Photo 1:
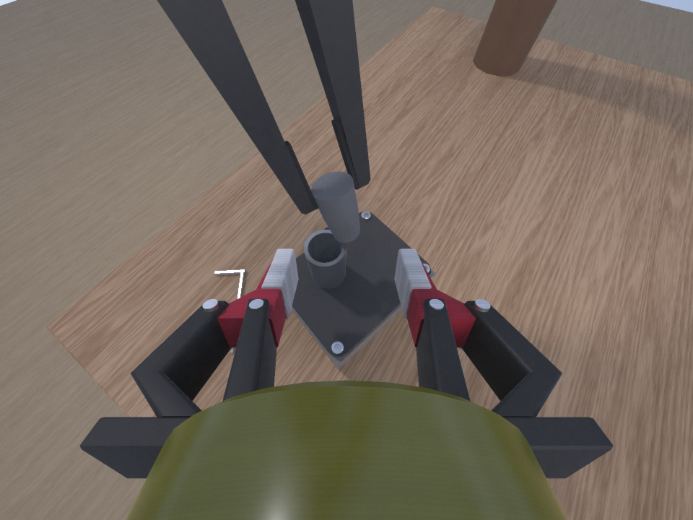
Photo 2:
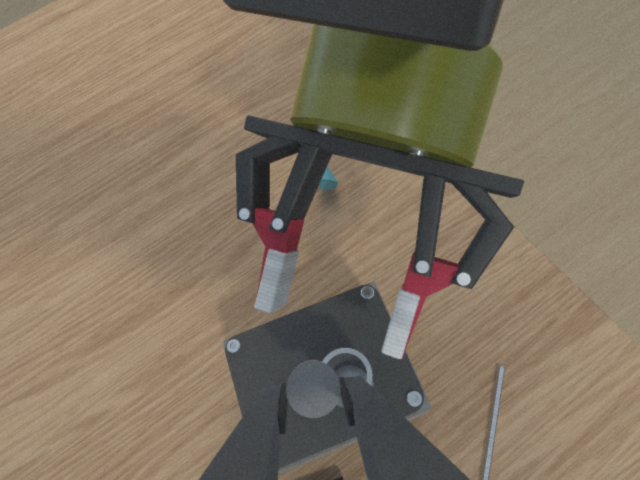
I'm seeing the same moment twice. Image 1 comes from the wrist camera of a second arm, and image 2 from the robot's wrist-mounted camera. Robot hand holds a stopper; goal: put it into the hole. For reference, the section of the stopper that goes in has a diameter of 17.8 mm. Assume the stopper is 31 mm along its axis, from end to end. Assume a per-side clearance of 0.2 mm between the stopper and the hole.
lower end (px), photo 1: x=346, y=232
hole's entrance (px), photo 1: x=324, y=247
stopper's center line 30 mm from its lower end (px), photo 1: x=332, y=187
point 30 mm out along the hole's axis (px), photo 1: x=319, y=213
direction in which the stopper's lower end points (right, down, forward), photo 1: [0.21, 0.56, 0.80]
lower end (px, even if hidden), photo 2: x=312, y=380
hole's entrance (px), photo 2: x=345, y=374
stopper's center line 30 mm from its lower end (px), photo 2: x=313, y=388
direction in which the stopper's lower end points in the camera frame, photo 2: [-0.03, 0.21, 0.98]
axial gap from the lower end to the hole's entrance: 4.0 mm
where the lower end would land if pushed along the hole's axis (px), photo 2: x=313, y=381
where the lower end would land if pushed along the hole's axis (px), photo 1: x=346, y=236
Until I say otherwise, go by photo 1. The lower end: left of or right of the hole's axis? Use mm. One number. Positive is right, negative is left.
12.0
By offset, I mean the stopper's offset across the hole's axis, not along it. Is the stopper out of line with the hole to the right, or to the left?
right
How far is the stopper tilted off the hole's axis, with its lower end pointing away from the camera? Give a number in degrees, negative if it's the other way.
-10
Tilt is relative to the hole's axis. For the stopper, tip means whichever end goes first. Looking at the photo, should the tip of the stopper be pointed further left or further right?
It should be pointed further left.
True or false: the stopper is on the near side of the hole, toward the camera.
False
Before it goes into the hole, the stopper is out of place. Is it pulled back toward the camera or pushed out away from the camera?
Pushed out
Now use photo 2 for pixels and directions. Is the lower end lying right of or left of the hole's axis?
left
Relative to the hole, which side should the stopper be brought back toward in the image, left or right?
Right
